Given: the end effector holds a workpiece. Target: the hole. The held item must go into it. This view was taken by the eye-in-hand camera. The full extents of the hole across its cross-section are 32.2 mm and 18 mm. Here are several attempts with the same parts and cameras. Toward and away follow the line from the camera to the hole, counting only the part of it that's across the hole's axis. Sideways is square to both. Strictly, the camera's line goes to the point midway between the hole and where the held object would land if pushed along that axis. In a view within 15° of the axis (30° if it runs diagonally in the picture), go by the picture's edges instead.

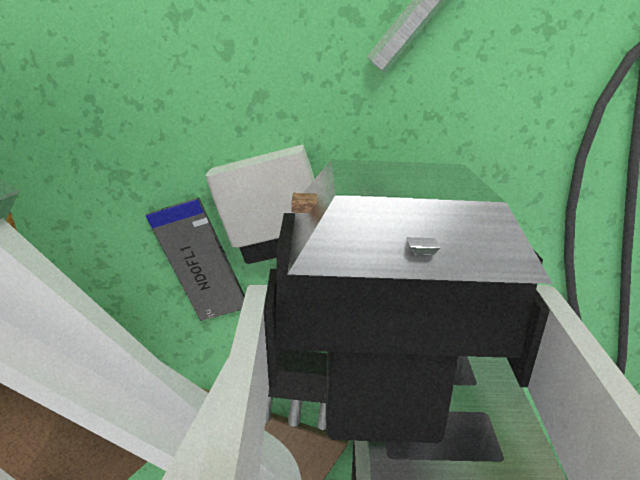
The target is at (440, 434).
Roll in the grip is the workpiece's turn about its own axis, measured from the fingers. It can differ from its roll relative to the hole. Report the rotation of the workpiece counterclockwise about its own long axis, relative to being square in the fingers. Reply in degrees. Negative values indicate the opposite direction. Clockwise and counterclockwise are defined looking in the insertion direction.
0
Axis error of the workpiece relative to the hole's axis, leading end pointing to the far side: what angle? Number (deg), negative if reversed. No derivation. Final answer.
-5
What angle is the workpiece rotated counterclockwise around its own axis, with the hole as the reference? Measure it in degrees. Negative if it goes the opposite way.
1
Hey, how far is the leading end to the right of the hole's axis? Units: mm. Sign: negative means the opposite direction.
-17
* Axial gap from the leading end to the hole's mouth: 7 mm

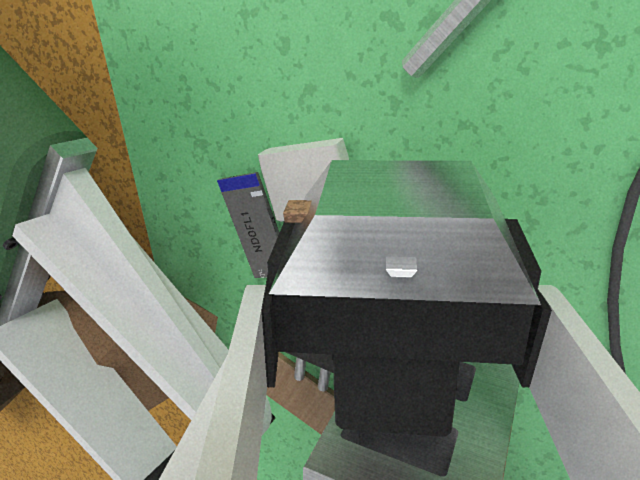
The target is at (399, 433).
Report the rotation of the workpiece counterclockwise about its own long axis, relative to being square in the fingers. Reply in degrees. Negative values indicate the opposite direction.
-7
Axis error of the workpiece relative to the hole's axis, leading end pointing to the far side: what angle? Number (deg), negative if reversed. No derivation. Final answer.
0
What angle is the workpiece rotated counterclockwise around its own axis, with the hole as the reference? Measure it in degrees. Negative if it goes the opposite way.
18
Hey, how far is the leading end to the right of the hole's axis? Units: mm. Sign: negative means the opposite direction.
-3
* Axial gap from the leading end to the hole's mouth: 11 mm

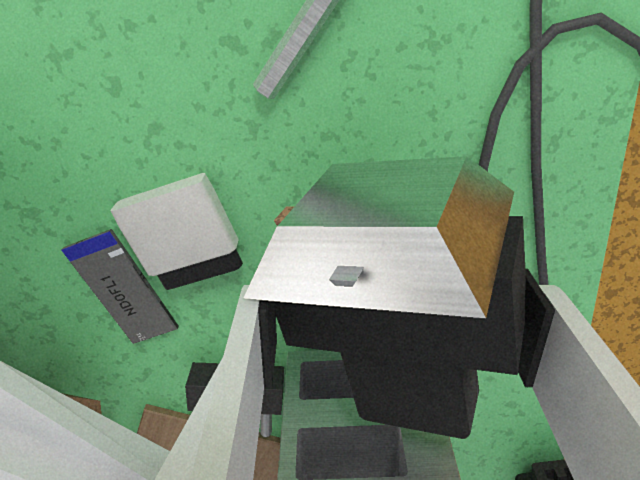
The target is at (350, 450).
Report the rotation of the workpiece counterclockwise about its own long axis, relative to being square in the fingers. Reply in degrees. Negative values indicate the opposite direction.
-24
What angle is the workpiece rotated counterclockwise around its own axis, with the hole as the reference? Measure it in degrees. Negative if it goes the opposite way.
-24
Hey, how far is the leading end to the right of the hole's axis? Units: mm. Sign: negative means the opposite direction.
20
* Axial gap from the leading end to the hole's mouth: 15 mm

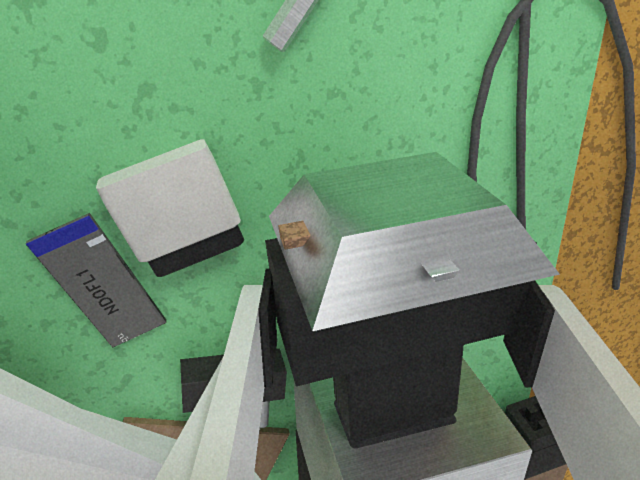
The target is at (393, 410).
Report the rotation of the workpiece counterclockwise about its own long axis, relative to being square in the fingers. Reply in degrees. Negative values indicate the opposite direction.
15
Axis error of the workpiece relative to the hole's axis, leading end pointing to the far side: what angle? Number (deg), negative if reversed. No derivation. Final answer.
1
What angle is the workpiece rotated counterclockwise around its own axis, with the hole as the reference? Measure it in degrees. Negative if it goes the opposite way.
-1
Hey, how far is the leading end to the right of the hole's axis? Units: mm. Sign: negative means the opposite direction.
0
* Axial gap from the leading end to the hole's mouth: 2 mm

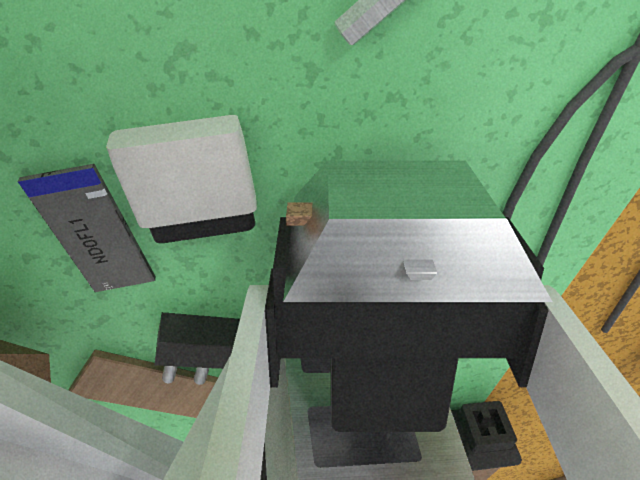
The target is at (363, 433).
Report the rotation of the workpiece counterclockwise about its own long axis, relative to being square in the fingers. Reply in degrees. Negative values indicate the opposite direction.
0
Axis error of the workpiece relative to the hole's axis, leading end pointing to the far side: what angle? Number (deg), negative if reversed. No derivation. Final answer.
-6
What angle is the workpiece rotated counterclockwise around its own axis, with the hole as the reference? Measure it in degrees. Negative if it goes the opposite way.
-9
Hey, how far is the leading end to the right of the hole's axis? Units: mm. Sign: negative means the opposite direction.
2
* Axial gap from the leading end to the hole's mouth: 8 mm

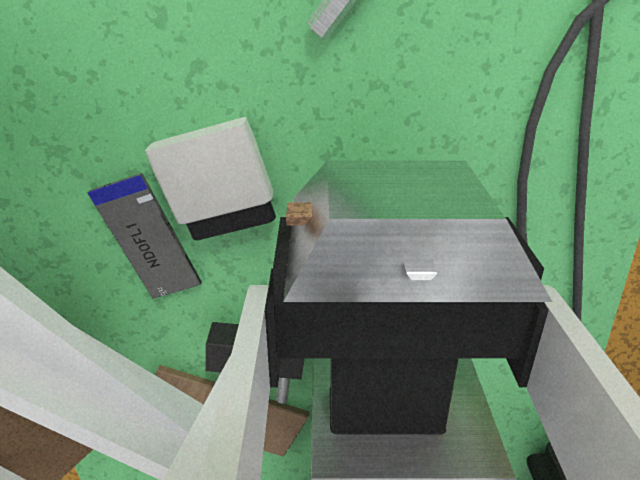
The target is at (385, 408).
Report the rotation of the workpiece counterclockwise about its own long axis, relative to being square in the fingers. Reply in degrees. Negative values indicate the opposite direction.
0
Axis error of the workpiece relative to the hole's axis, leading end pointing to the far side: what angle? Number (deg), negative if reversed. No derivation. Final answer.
0
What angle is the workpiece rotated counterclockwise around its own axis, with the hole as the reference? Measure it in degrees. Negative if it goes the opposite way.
0
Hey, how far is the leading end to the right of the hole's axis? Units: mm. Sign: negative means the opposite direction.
0
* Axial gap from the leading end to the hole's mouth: 0 mm

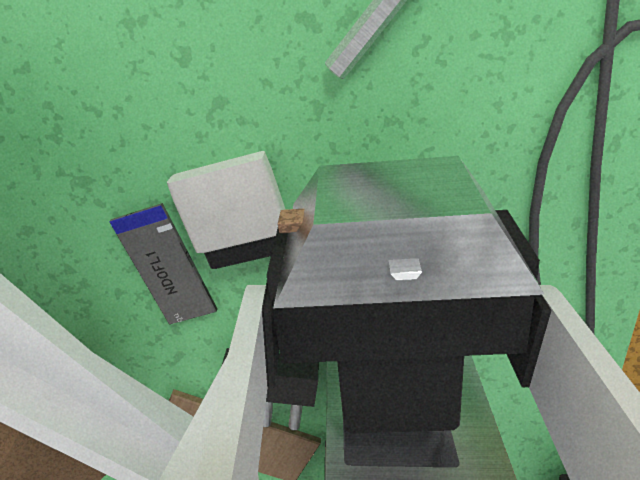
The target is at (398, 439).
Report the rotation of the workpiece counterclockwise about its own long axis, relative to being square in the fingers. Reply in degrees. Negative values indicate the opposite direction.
-2
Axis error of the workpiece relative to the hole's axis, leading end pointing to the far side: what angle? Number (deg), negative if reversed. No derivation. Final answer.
3
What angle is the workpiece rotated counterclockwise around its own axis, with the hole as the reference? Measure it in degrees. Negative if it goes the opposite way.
-1
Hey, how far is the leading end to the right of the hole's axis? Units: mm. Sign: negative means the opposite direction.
-1
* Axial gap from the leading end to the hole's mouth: 9 mm

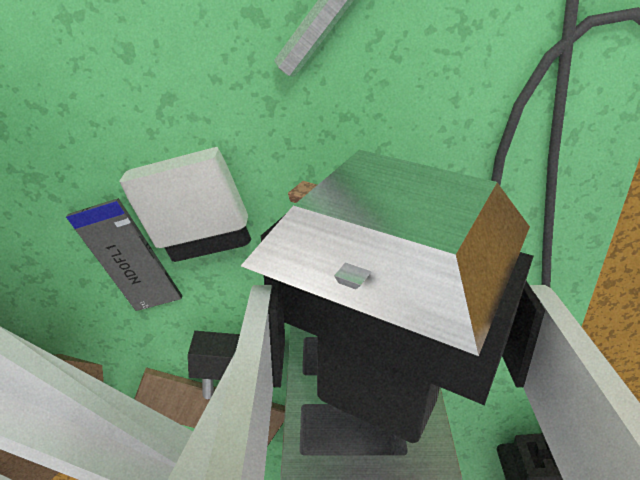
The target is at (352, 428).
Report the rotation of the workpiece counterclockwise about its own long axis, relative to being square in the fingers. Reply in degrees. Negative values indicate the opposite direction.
-29
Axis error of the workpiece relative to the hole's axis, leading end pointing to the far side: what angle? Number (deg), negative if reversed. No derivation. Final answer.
0
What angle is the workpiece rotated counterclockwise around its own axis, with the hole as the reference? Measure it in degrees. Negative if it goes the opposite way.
-29
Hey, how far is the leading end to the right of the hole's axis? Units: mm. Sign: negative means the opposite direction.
7
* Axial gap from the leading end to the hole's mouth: 13 mm
